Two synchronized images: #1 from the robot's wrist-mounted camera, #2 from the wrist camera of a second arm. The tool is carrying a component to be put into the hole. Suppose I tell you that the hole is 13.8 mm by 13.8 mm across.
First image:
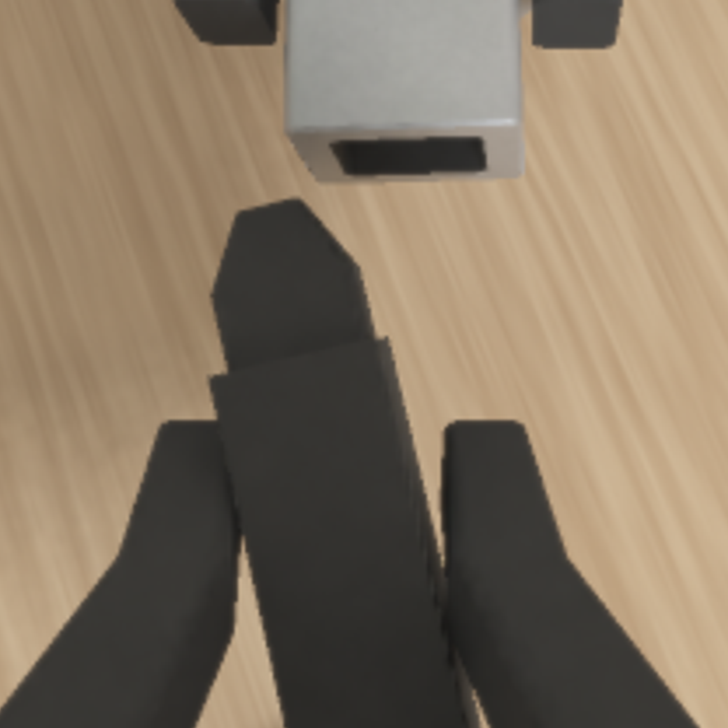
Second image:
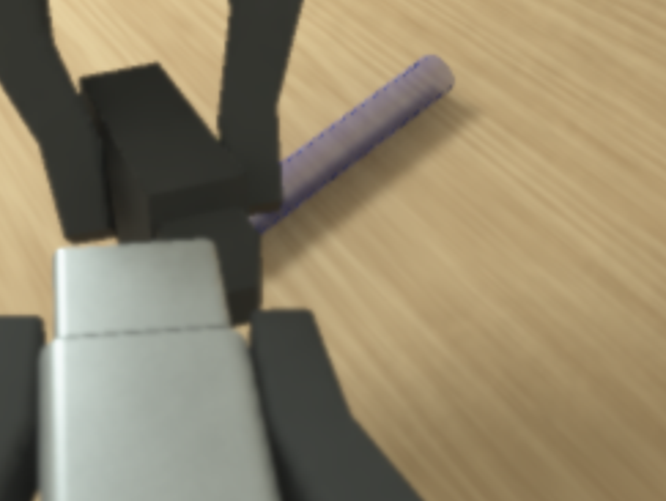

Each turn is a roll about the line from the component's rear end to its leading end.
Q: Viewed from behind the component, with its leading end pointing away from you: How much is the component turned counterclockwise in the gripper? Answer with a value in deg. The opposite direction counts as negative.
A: 5
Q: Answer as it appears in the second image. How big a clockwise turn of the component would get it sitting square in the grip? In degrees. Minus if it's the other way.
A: -5
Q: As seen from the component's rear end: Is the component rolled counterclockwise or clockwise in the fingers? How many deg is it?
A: 5° counterclockwise
